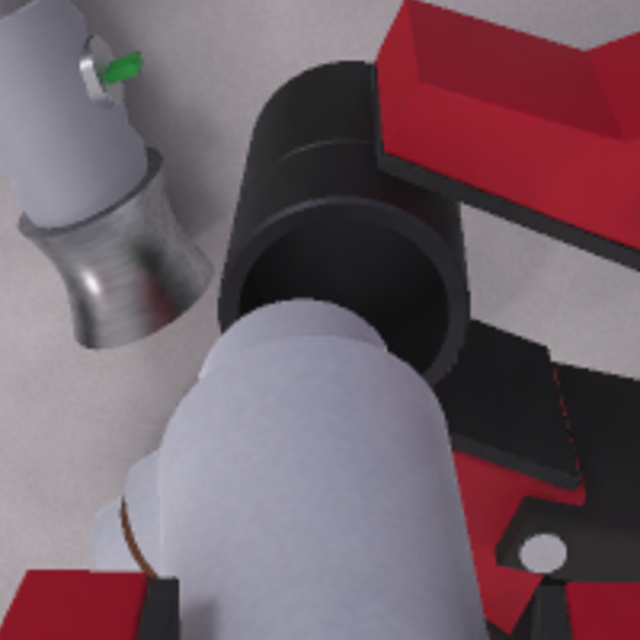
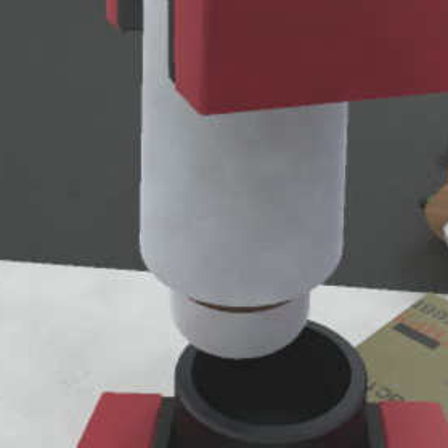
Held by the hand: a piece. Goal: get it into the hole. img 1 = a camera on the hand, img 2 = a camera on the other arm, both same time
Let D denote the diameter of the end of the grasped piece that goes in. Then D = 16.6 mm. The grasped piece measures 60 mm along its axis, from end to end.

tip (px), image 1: (296, 379)
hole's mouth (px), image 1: (344, 313)
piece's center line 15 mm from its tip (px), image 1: (310, 505)
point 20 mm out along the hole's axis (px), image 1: (336, 461)
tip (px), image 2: (240, 308)
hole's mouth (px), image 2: (271, 367)
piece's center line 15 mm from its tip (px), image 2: (243, 201)
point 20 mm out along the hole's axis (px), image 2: (275, 211)
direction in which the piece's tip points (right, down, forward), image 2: [-0.04, 0.93, 0.37]
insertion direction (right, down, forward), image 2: [-0.02, 0.97, 0.23]
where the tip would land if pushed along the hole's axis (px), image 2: (239, 352)
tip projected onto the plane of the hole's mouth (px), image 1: (300, 338)
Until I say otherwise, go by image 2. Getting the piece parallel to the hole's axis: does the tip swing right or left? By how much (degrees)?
0.8° right
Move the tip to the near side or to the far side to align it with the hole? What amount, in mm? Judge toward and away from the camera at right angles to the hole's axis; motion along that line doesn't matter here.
3 mm to the near side
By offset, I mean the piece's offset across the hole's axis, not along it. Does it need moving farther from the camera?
No.
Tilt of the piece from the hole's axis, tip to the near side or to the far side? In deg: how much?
8.0° to the far side
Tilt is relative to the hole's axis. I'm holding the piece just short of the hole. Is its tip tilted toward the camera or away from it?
Away from the camera.
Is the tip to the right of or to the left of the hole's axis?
left
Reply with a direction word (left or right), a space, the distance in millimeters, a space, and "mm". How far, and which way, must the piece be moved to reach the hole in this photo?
right 4 mm
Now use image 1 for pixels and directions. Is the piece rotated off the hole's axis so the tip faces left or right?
left
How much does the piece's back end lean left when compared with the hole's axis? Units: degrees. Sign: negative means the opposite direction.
-7.8
